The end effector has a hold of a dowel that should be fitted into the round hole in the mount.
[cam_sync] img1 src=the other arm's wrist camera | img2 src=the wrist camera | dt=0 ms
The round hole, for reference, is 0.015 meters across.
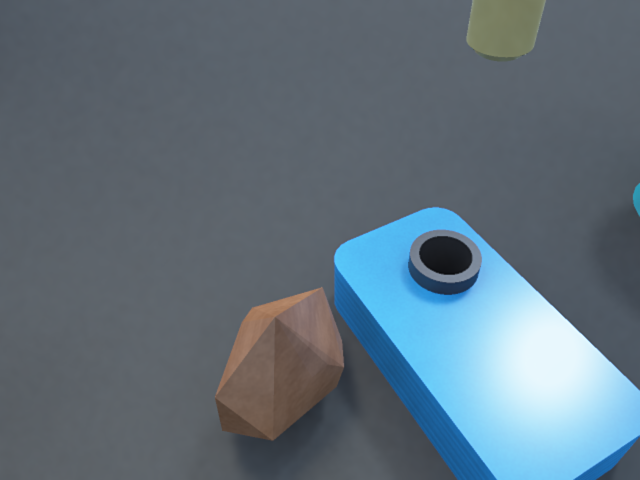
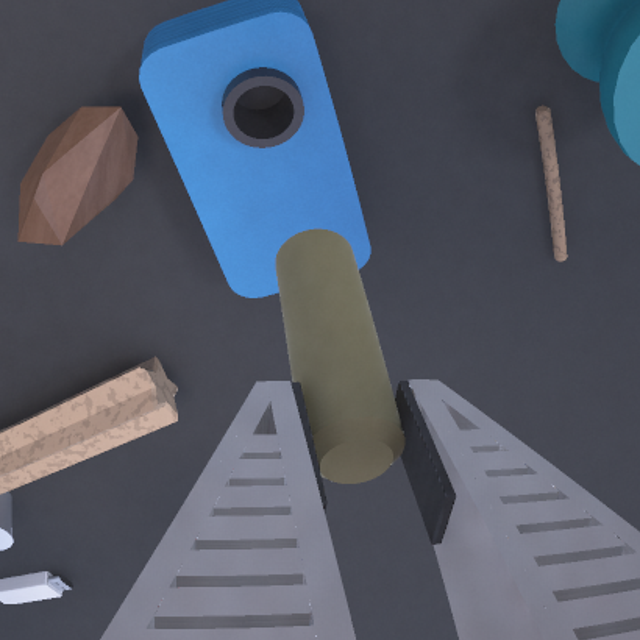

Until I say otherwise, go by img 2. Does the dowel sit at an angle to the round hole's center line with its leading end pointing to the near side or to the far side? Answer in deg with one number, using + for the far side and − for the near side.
1.4

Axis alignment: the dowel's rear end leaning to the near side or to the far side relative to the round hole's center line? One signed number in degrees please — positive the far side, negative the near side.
-1.4

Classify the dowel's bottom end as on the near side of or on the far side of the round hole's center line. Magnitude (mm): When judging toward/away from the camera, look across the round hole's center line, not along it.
near side, 2.0 mm

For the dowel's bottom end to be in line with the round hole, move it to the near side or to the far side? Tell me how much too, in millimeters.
far side, 2.0 mm
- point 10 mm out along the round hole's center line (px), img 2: (267, 131)

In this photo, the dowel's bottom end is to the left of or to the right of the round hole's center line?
right

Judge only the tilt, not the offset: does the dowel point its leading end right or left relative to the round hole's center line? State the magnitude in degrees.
left, 0.5°
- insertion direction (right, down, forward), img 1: [0.02, 0.69, 0.72]
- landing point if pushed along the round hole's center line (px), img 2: (279, 102)
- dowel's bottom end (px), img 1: (498, 50)
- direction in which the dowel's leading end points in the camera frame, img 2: [-0.03, -0.70, 0.72]
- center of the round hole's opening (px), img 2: (263, 113)
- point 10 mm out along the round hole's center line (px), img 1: (450, 230)
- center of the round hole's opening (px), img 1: (445, 254)
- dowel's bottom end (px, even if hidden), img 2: (313, 254)
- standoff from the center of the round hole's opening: 60.7 mm
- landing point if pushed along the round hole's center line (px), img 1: (454, 245)
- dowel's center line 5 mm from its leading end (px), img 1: (502, 27)
